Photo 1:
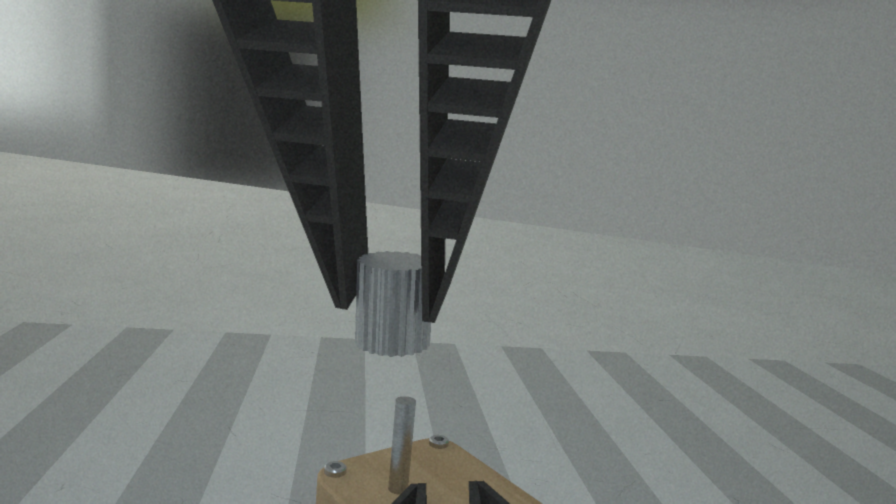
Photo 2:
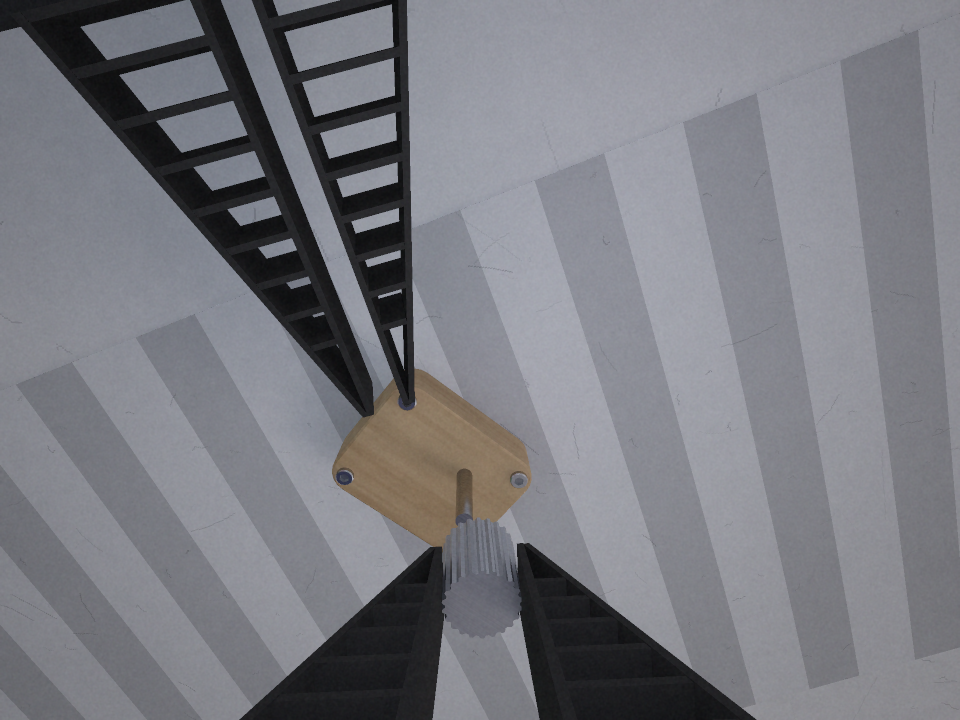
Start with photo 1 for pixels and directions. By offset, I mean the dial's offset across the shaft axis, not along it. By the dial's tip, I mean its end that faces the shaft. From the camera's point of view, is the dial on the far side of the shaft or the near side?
The near side
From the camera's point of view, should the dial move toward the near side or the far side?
Toward the far side.
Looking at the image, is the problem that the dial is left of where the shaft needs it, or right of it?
It's left of it.
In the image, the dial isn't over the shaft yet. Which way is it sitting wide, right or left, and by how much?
Left, 4 mm
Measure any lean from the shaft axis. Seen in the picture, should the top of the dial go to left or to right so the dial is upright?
right
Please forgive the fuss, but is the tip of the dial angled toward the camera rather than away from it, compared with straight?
No
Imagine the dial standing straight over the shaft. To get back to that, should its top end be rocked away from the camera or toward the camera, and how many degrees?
Away from the camera, 2.8 degrees.
